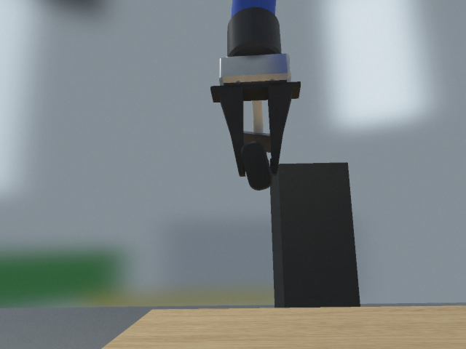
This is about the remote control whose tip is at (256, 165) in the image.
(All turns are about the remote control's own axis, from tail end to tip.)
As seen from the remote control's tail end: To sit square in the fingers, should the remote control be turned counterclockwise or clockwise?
Counterclockwise
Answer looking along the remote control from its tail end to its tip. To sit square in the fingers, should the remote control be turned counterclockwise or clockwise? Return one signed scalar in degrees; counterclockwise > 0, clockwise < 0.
13
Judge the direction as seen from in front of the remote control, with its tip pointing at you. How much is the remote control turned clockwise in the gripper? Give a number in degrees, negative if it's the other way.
-13
